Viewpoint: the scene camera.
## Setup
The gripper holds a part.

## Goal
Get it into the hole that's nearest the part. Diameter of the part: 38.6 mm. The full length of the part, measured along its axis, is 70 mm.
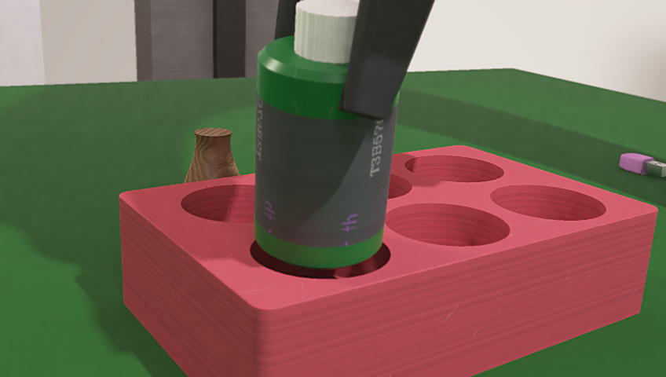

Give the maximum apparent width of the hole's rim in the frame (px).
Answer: 141
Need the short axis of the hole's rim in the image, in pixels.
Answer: 53
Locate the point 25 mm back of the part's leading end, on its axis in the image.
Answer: (323, 162)
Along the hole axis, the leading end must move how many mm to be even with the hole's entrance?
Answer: 3 mm
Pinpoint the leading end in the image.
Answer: (318, 238)
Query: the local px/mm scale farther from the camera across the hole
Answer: 1.3
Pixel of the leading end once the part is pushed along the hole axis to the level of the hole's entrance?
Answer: (318, 247)
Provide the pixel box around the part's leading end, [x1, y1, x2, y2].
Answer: [261, 210, 375, 269]
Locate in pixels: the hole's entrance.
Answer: (320, 250)
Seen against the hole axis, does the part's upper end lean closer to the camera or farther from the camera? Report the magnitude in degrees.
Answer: 10 degrees closer
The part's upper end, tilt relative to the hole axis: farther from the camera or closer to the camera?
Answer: Closer
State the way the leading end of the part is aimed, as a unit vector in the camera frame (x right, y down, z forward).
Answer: [-0.07, 0.89, 0.45]
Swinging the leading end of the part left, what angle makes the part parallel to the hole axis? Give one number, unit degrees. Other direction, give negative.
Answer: -1
